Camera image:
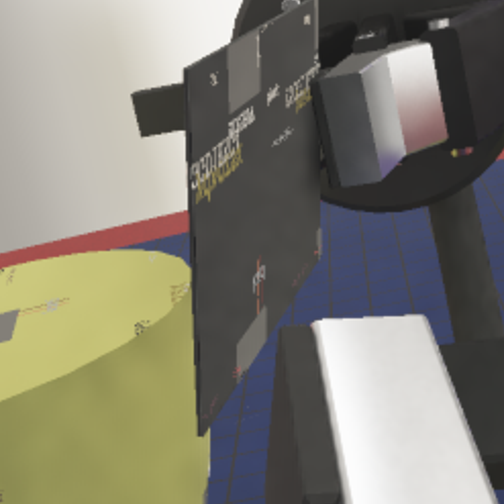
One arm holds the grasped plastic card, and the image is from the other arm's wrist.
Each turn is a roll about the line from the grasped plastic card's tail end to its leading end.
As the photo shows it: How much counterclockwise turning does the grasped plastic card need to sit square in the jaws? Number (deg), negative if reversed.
+11

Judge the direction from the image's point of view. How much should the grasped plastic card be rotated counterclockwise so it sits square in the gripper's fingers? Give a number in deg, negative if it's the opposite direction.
+11

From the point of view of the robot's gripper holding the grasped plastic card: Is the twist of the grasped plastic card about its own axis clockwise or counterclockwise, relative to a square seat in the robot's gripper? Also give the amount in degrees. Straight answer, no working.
11 degrees counterclockwise
